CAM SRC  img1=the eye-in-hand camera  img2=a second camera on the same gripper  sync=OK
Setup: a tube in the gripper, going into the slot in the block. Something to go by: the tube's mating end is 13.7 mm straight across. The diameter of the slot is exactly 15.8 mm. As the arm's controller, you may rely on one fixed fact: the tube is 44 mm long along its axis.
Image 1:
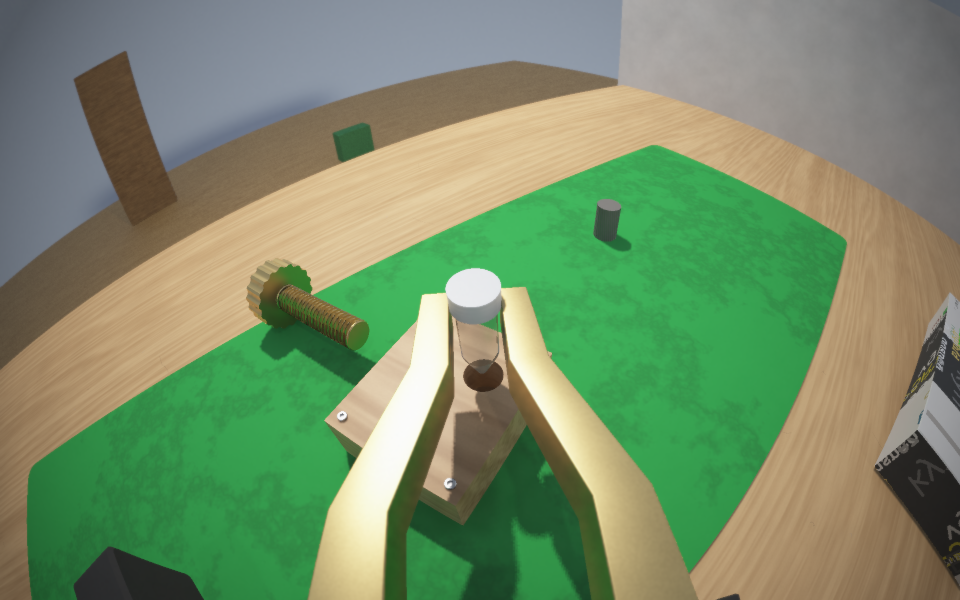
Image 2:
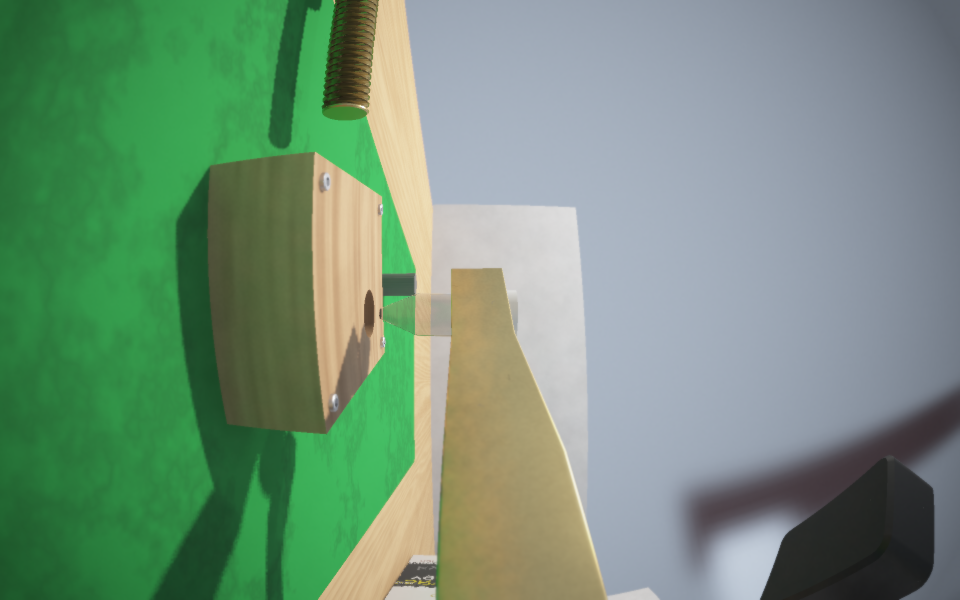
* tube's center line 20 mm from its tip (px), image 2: (440, 314)
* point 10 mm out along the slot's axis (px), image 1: (482, 359)
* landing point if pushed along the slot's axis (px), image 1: (482, 375)
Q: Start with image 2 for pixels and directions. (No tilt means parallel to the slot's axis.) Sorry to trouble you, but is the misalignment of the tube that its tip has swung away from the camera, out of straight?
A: Yes
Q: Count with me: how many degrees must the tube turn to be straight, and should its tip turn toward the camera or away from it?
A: 3 degrees, toward the camera.
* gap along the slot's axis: 4 mm
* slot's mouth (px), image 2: (369, 313)
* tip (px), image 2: (380, 313)
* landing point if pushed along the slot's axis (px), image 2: (369, 313)
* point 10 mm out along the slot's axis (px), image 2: (399, 313)
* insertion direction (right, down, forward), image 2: [-1.00, 0.00, -0.05]
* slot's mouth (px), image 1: (483, 375)
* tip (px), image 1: (482, 369)
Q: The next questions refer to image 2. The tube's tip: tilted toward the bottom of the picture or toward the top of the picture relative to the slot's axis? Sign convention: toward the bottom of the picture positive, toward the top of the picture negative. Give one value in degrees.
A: -1
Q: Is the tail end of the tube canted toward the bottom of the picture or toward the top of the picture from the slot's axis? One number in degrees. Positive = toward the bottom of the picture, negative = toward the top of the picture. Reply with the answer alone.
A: 1
